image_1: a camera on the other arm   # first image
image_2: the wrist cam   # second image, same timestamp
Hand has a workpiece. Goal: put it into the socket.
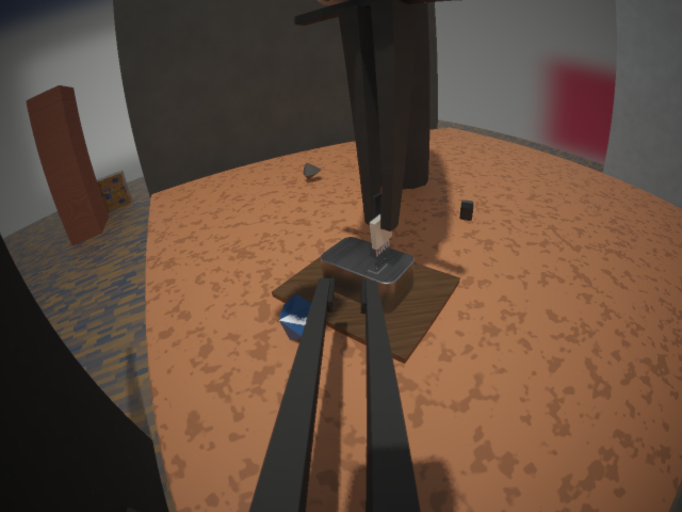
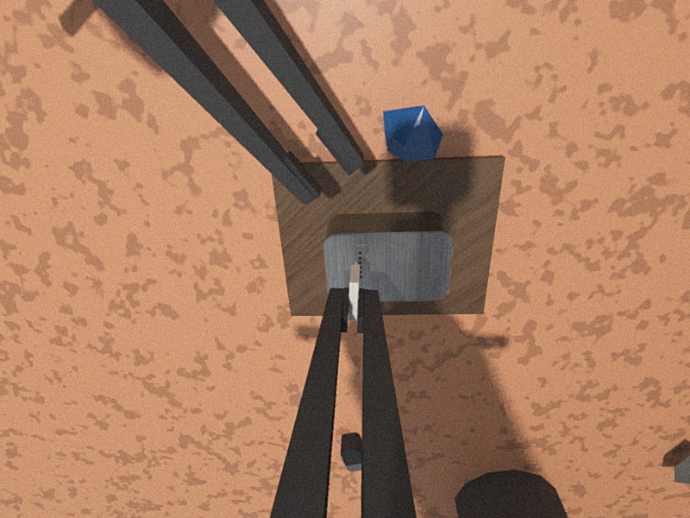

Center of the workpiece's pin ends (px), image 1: (383, 250)
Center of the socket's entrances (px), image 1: (380, 263)
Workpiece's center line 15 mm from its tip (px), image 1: (381, 230)
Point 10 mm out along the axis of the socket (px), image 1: (380, 250)
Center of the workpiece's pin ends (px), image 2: (355, 276)
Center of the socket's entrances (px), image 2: (360, 265)
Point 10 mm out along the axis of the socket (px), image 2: (360, 276)
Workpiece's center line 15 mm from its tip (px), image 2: (354, 290)
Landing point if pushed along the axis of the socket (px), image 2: (355, 264)
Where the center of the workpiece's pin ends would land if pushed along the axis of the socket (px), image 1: (382, 264)
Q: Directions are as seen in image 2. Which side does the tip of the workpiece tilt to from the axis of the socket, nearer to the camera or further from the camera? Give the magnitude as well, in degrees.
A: 7 deg further
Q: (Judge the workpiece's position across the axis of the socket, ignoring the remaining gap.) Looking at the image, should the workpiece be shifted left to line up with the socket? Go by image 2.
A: No
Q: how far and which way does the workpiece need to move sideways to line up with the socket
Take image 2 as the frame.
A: 2.1 mm right
